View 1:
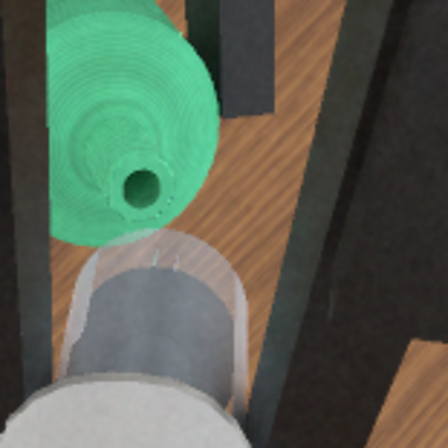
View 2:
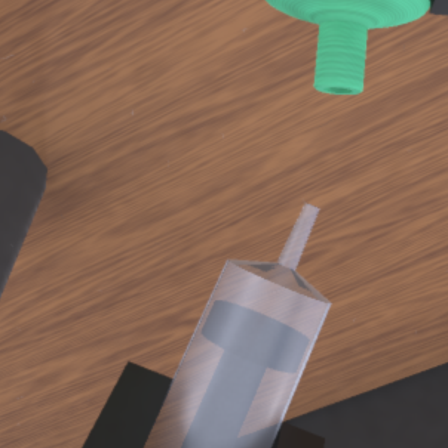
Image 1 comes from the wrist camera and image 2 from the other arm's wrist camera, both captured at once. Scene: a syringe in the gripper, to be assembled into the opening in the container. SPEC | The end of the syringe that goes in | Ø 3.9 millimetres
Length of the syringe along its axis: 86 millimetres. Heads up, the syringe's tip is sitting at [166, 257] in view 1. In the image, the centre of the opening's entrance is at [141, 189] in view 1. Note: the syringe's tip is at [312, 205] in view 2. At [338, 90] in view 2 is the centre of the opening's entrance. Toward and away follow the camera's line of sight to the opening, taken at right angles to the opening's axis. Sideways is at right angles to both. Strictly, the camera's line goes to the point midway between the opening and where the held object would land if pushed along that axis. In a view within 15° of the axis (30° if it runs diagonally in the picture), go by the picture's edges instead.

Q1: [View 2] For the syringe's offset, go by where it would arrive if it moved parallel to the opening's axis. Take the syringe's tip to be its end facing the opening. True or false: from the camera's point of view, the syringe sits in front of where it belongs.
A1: True

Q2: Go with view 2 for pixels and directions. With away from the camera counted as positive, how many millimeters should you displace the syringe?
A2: 1.5 mm

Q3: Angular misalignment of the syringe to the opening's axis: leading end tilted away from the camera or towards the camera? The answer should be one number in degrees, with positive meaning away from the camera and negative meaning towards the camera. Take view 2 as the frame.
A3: 1
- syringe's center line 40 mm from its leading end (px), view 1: [148, 416]
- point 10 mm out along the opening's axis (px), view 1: [160, 219]
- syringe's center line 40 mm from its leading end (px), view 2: [224, 406]
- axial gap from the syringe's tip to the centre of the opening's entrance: 24.1 mm
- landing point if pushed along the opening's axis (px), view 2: [322, 87]
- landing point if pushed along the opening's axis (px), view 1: [120, 181]
